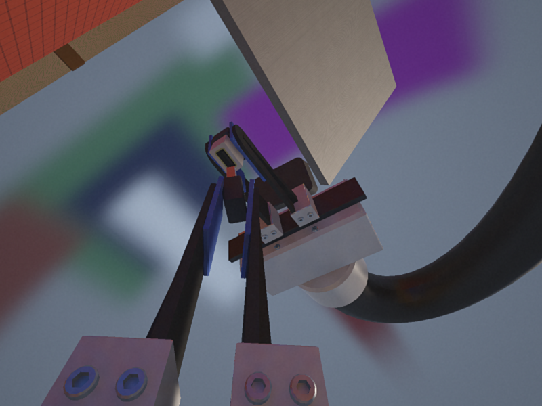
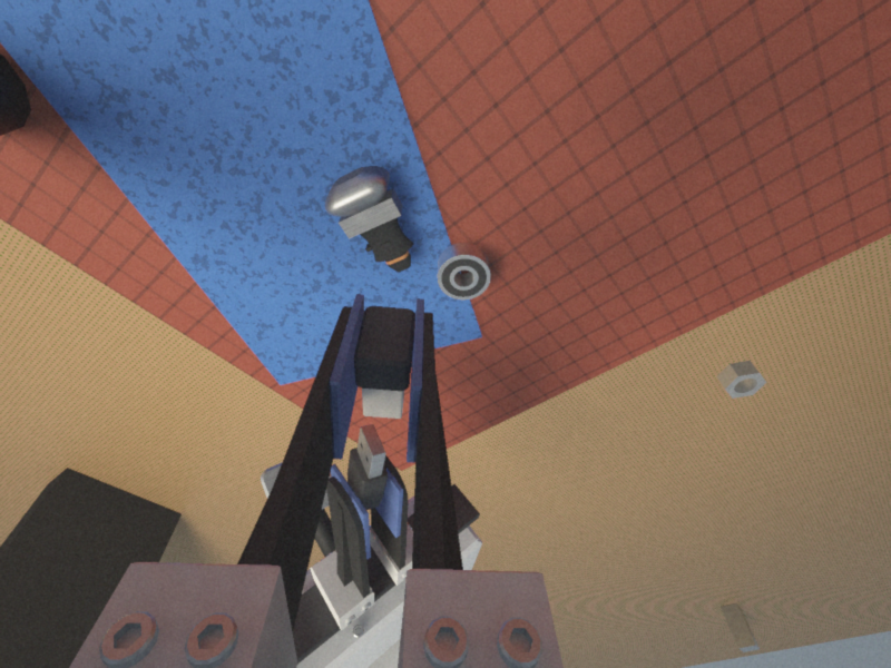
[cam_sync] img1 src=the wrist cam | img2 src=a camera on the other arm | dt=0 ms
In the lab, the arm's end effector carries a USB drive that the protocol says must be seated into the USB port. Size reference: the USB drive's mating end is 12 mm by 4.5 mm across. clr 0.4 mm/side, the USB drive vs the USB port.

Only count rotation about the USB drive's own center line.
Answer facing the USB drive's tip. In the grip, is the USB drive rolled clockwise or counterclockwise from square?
Clockwise
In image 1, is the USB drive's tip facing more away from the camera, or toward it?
Away
